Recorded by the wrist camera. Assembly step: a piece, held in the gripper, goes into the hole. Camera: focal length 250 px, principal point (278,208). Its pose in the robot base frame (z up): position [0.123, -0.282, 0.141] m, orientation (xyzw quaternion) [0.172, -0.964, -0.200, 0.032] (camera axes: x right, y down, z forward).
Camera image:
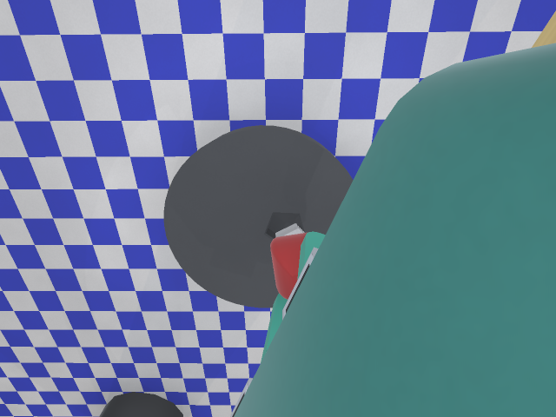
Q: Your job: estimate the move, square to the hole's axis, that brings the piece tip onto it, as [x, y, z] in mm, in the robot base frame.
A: [2.8, 1.2, 0.0]

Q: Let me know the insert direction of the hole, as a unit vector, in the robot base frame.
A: [0.00, 0.00, -1.00]

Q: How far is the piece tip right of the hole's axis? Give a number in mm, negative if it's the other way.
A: 3.1

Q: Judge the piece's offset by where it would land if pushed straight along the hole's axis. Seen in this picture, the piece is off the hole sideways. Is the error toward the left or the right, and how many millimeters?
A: Toward the right, 3.1 mm

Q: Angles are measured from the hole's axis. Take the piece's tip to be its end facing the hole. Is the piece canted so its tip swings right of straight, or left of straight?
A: Left

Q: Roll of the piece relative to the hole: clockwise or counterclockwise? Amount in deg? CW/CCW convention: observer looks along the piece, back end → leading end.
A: 28 degrees counterclockwise

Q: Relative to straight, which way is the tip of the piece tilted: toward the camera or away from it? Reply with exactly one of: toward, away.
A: away

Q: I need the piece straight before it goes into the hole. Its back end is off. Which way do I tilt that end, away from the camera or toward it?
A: Away from the camera.
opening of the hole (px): (285,229)
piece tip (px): (291,240)
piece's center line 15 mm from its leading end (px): (295,251)
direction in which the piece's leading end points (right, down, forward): [-0.06, -0.17, 0.98]
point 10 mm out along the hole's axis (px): (285,238)
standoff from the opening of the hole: 12.6 mm
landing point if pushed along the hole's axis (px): (290,228)
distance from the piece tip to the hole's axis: 3.1 mm
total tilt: 14 degrees
